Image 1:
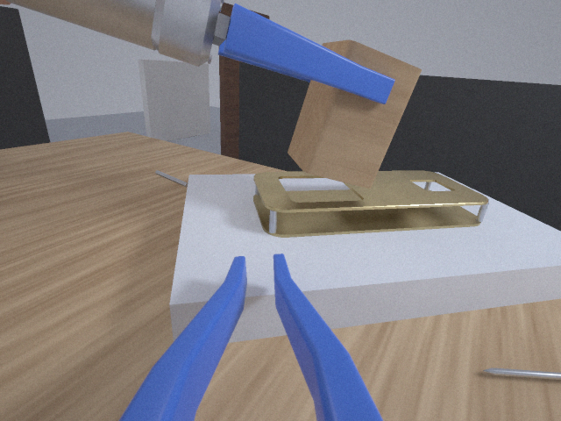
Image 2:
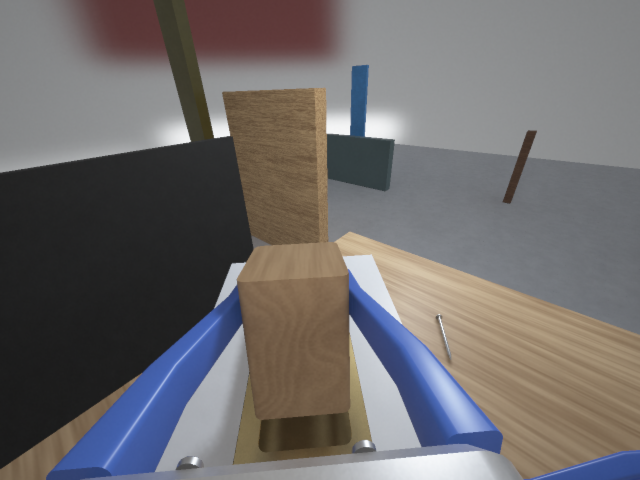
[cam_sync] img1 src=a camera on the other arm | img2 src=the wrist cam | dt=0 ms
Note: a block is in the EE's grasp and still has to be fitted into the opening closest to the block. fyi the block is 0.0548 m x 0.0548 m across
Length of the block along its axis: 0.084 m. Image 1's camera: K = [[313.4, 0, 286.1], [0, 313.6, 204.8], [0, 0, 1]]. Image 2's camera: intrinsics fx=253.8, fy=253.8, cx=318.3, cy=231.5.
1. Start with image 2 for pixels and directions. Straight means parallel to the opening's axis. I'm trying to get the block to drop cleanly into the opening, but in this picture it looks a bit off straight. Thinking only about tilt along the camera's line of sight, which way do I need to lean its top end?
Toward the camera

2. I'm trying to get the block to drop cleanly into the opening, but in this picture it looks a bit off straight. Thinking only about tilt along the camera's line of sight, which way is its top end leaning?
Away from the camera

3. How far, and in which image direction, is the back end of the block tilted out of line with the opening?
2° to the right

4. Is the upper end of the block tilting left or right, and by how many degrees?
Right, 2 degrees

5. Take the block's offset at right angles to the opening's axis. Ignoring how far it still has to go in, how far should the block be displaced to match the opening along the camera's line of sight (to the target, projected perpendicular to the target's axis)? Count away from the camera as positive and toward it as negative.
-5.3 mm

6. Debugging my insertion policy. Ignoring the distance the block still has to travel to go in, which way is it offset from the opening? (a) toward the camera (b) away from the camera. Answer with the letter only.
b

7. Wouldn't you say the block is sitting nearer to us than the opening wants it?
No
